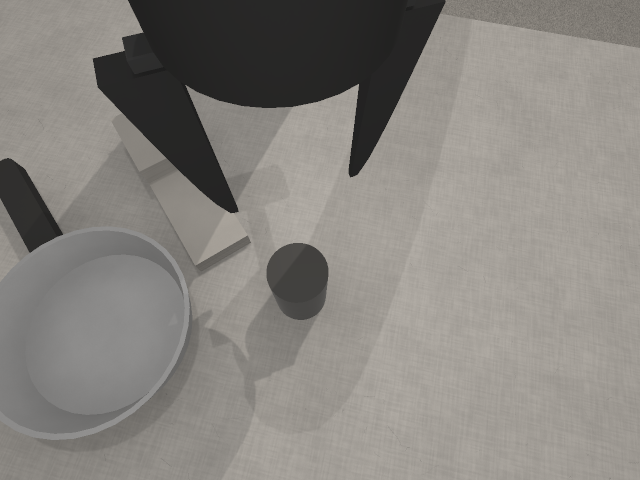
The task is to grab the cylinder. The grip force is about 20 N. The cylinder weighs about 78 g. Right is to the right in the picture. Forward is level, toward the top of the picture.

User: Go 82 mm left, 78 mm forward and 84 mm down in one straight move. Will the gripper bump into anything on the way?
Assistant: Yes.
